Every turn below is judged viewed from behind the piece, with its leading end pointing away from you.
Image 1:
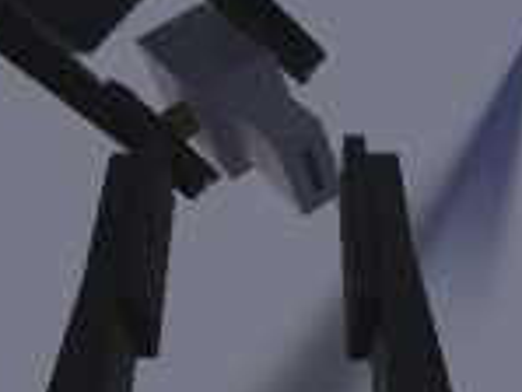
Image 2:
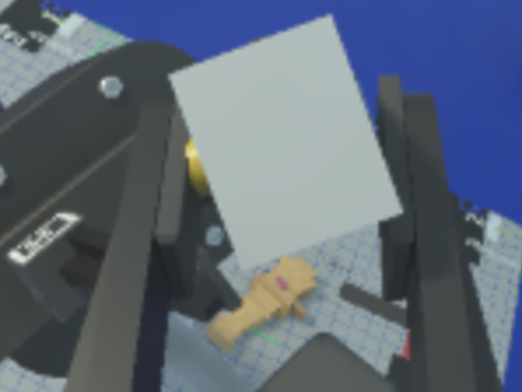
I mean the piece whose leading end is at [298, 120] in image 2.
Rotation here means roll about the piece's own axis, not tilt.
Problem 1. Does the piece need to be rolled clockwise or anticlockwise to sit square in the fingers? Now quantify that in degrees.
Clockwise, 20°
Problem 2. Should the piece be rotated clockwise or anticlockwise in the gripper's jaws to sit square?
Clockwise
